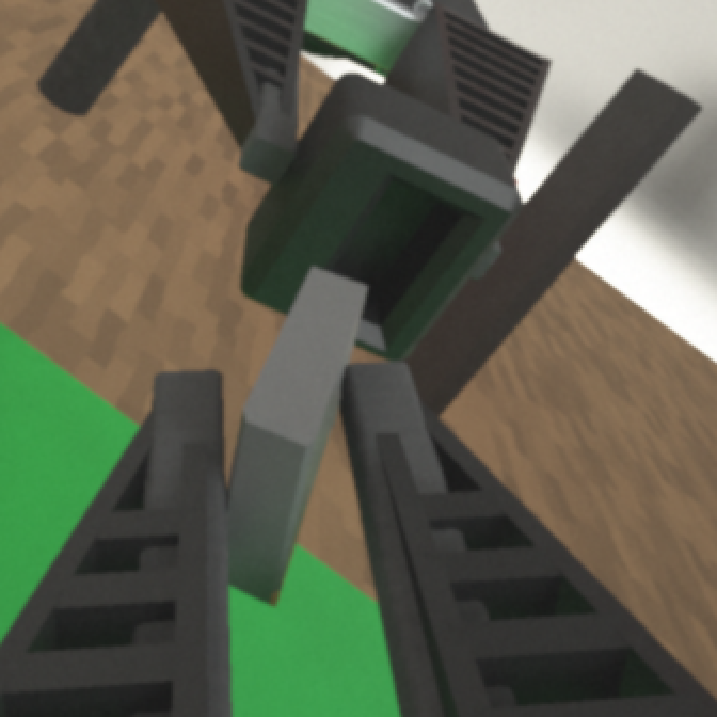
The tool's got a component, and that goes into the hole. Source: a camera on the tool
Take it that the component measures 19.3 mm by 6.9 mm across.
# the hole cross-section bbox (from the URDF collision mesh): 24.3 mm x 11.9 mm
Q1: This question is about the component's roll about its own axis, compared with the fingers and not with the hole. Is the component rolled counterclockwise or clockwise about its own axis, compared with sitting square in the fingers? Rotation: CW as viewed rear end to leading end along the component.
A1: Clockwise
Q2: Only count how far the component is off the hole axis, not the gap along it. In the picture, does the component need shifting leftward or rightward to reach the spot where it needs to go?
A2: It needs shifting rightward.
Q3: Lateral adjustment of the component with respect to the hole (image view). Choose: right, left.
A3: Right
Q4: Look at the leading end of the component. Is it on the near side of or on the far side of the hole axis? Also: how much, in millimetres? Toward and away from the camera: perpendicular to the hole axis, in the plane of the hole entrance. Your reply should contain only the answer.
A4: Near side, 5.7 mm
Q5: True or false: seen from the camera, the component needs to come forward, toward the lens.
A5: False
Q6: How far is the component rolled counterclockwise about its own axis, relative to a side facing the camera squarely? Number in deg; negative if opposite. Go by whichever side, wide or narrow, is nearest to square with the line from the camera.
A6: 7
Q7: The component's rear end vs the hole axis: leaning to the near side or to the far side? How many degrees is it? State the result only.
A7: Near side, 11°
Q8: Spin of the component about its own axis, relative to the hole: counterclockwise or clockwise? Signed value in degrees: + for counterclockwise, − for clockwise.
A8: 18
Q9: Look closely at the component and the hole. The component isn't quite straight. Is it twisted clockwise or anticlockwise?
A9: anticlockwise
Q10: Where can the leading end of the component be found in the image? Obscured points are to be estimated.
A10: (325, 341)
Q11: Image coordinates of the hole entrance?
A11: (387, 266)
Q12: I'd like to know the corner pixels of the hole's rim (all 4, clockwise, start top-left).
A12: (394, 188), (466, 223), (381, 337), (312, 306)
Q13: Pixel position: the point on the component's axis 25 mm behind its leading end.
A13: (261, 506)
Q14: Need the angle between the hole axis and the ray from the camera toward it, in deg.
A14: 41°
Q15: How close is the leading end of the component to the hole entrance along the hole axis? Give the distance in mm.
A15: 19.3 mm
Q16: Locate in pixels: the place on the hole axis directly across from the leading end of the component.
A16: (402, 374)
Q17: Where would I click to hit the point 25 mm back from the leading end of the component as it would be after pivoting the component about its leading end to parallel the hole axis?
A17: (330, 553)
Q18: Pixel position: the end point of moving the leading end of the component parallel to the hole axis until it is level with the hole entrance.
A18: (322, 238)
